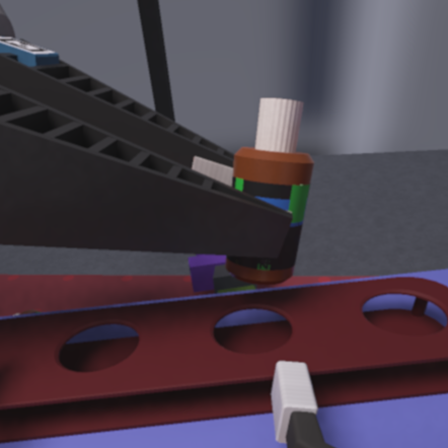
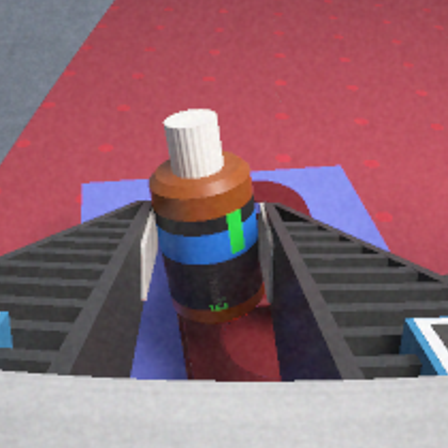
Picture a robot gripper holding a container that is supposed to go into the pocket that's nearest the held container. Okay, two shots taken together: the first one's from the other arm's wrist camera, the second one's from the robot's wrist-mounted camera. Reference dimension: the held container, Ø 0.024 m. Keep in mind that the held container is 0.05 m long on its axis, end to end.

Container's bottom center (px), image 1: (258, 274)
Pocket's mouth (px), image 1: (252, 326)
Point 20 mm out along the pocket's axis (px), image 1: (250, 273)
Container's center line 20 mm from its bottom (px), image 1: (266, 214)
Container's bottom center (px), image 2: (219, 300)
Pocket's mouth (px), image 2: (274, 336)
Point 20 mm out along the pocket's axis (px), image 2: (281, 282)
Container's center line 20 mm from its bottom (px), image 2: (208, 234)
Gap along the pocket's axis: 11.6 mm
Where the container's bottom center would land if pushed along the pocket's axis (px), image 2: (218, 330)
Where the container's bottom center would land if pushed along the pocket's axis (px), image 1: (258, 303)

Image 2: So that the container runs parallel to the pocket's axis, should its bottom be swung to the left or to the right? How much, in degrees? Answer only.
10° left

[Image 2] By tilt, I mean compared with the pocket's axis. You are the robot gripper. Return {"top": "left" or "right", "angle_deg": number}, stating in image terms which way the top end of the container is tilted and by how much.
{"top": "left", "angle_deg": 10}

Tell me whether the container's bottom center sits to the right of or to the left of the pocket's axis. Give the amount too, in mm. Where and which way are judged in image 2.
15.4 mm left

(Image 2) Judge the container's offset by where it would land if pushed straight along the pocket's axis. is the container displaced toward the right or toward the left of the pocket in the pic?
toward the left

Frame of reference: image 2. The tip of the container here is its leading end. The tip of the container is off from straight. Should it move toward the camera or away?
away

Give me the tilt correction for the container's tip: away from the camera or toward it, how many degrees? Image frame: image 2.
Away from the camera, 8°

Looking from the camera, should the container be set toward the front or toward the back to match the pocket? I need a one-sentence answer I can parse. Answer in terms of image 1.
It should be set toward the front.
